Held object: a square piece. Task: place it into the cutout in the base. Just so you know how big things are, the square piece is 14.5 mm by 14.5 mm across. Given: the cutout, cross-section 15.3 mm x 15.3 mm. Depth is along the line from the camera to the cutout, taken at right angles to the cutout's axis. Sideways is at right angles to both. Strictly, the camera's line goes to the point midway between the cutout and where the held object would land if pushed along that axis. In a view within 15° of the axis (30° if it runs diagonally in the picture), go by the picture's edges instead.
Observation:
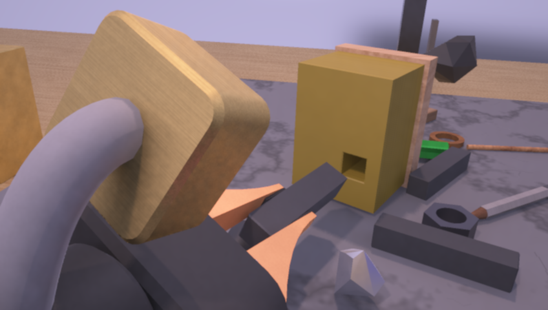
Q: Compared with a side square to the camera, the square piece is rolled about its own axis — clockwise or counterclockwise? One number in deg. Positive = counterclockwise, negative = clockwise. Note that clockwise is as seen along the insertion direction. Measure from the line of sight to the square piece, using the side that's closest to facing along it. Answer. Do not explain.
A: 17

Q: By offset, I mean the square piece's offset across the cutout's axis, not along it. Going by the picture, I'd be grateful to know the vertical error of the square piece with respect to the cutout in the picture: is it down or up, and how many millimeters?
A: Up, 2.1 mm

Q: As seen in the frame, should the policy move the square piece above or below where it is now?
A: Below

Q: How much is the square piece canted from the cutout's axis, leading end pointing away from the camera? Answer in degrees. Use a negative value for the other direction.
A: 1

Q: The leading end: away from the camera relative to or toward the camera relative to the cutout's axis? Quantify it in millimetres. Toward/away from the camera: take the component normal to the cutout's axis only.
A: Toward, 3.1 mm

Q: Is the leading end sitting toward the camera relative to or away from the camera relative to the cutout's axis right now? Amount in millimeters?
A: Toward, 3.1 mm

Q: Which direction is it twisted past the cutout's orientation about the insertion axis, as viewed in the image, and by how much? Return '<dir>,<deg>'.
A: clockwise,23

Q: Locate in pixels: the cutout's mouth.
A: x=353, y=167

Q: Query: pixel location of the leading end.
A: x=331, y=179

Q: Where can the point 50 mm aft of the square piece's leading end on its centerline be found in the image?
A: x=280, y=217

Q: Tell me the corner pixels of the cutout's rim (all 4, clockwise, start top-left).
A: x=343, y=152, x=366, y=159, x=363, y=182, x=340, y=175

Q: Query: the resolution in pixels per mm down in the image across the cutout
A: 1.7

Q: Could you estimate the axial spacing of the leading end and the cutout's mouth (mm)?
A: 27.8 mm

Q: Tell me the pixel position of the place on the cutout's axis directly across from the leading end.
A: x=330, y=184
